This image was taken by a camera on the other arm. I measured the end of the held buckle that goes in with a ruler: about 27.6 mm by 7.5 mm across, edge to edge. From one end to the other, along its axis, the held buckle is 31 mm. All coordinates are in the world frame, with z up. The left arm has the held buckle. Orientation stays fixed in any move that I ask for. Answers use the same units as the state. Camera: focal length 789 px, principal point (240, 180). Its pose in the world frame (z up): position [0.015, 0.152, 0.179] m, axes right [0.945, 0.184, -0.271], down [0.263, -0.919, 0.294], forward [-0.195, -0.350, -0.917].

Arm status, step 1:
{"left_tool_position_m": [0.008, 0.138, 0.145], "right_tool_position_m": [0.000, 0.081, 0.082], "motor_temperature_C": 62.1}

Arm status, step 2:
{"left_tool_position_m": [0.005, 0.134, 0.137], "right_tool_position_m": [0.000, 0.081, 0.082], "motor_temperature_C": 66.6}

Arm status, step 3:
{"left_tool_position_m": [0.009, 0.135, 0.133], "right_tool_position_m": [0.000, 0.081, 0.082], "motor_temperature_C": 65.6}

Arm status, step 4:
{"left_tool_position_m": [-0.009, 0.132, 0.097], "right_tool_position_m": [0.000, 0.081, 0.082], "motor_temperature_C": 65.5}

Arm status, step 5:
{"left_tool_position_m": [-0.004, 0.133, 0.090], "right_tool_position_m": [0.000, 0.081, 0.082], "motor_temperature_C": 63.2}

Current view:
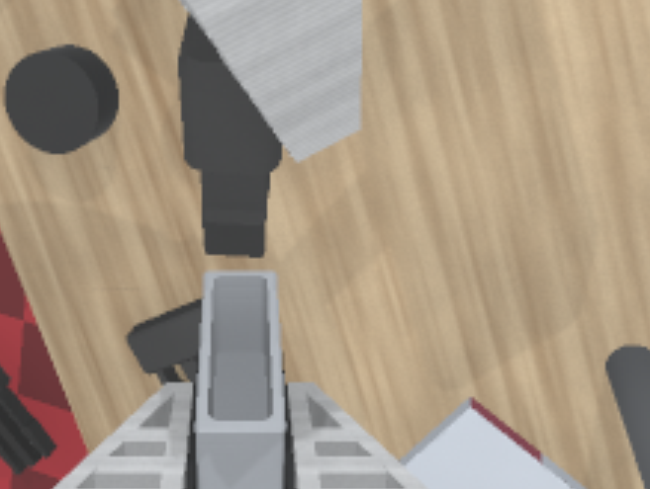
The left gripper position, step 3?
[0.009, 0.135, 0.133]
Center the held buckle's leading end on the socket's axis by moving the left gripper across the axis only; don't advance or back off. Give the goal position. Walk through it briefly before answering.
Now at [-0.004, 0.133, 0.090]
Move by [0.002, -0.002, 0.007]
x: -0.004 + 0.002 = -0.002
y: 0.133 - 0.002 = 0.131
z: 0.090 + 0.007 = 0.097
Answer: [-0.002, 0.131, 0.097]
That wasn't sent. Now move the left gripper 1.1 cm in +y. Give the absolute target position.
[-0.004, 0.144, 0.090]
